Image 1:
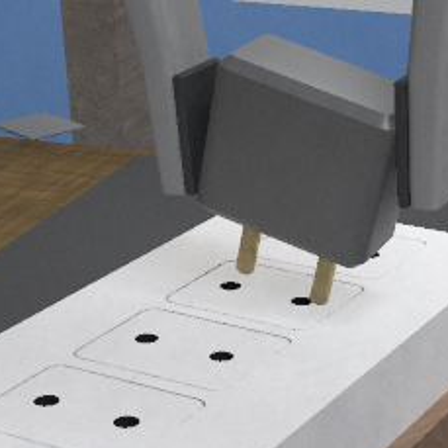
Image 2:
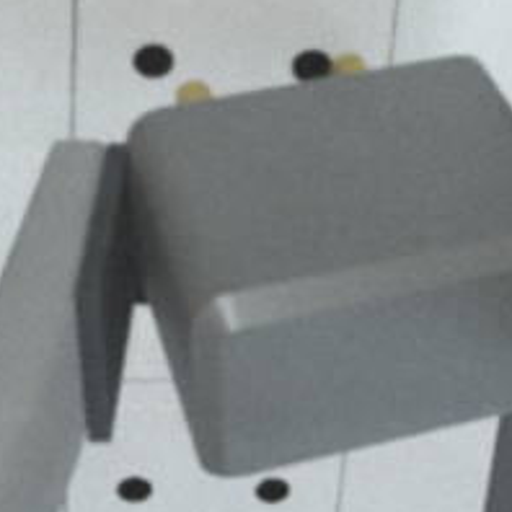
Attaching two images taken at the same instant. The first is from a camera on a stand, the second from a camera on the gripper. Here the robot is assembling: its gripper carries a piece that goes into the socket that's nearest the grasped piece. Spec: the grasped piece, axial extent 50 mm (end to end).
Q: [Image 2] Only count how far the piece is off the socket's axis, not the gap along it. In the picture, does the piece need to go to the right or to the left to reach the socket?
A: It needs to go to the left.
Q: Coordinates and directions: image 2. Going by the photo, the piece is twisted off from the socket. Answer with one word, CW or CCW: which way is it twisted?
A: CCW
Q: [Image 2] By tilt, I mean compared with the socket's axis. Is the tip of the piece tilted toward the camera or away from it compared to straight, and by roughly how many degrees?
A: Toward the camera, 2.0°
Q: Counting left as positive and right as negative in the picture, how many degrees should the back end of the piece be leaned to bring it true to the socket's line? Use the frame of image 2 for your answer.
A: 13.3°
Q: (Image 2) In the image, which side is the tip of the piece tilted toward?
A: Left
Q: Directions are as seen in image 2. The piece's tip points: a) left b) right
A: a
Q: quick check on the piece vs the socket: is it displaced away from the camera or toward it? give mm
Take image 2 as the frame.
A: away from the camera, 0.7 mm
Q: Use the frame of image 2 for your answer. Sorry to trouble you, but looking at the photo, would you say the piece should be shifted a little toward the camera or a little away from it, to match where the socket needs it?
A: toward
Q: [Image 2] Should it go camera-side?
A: Yes.
